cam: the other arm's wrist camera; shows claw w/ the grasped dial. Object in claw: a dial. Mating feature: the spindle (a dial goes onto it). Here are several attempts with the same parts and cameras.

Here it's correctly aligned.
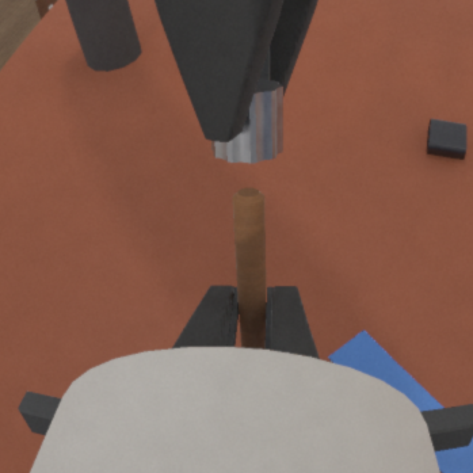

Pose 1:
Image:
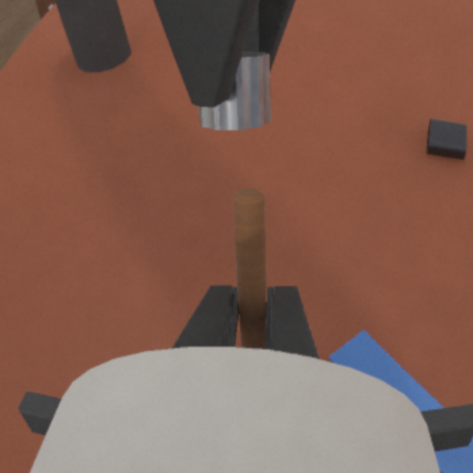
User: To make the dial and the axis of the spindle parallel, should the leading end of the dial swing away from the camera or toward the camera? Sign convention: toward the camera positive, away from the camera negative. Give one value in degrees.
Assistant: -3

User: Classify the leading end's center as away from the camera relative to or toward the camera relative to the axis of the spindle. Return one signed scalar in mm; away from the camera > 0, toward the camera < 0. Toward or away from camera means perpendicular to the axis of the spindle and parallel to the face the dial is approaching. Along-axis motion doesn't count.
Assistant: 1

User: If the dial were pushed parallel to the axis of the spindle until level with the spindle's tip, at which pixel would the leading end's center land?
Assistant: (237, 190)

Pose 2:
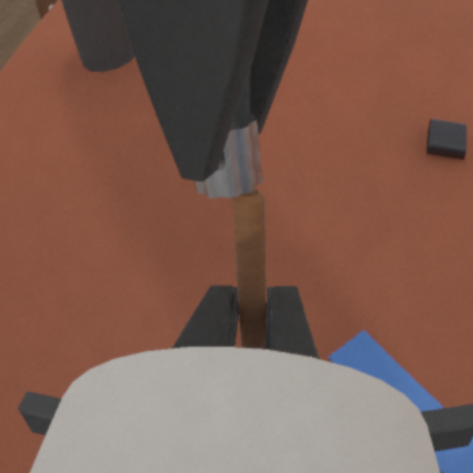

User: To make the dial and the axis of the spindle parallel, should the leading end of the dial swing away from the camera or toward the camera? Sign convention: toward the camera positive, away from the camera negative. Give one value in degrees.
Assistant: 1

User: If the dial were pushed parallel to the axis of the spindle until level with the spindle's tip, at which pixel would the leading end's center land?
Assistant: (228, 192)

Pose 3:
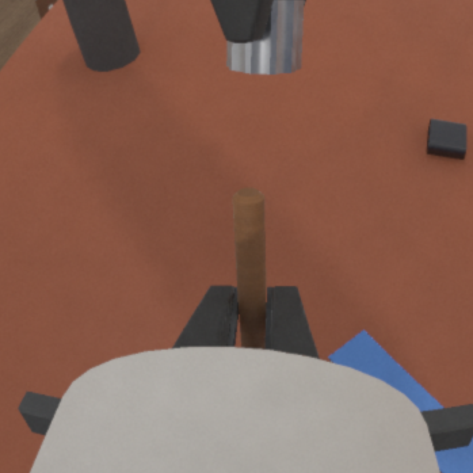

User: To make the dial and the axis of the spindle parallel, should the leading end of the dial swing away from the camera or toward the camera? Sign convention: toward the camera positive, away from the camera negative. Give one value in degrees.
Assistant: 1

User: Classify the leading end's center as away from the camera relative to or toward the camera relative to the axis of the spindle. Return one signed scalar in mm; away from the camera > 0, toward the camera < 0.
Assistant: 1

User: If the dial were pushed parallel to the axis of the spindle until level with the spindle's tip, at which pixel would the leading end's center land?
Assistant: (265, 190)

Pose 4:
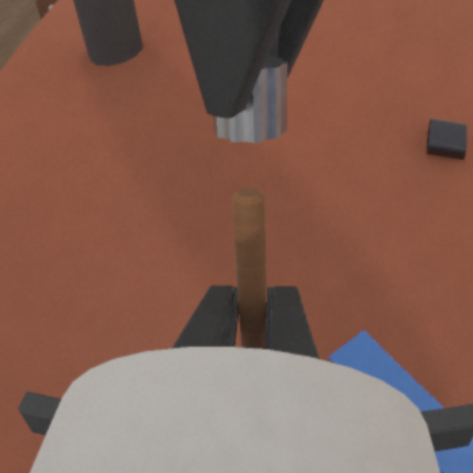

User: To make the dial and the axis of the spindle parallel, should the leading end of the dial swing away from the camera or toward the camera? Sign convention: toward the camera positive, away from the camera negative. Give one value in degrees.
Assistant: 2

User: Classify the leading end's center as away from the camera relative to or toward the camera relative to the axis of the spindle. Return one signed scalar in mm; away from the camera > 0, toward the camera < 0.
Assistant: -2

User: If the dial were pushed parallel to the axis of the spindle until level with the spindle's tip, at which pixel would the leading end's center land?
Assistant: (251, 195)

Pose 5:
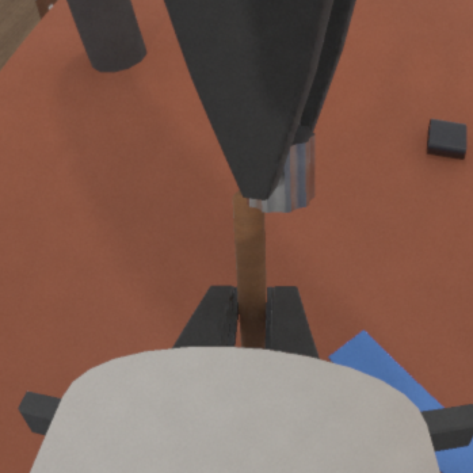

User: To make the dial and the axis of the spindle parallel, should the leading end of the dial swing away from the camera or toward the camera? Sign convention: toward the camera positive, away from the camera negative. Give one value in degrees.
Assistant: 1

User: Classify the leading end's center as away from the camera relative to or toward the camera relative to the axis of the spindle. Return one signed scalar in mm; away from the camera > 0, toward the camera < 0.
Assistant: -3

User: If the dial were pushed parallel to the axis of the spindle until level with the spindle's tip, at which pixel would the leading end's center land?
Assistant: (279, 197)

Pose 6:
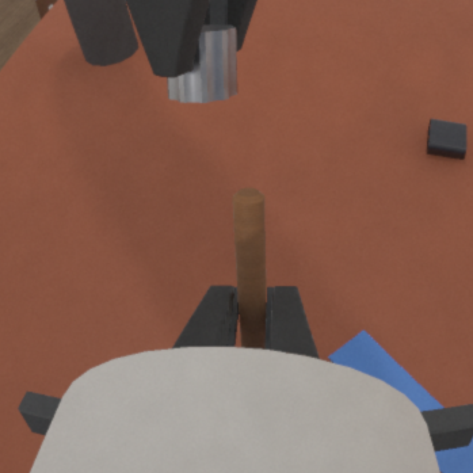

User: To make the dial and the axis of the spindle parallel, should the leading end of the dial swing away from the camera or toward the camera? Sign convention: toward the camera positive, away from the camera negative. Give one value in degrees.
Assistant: 1

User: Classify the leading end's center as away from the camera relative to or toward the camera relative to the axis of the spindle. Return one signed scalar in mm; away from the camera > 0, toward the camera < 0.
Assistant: 5

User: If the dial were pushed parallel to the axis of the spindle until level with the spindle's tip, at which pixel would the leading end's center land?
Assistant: (207, 185)

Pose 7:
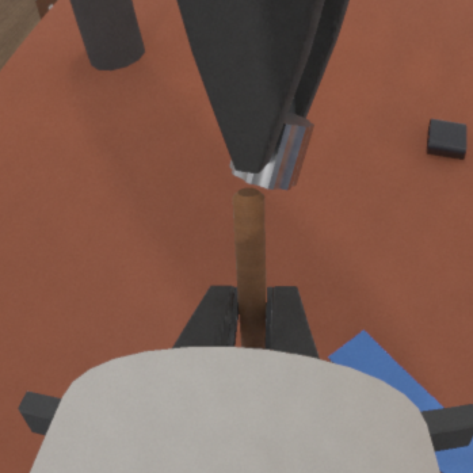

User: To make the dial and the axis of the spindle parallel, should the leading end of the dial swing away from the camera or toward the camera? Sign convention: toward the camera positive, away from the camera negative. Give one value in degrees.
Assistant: -4

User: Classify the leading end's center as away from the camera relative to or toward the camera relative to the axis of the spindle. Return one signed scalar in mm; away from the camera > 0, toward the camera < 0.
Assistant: 1

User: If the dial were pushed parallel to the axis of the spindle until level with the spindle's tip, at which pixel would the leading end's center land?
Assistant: (263, 190)
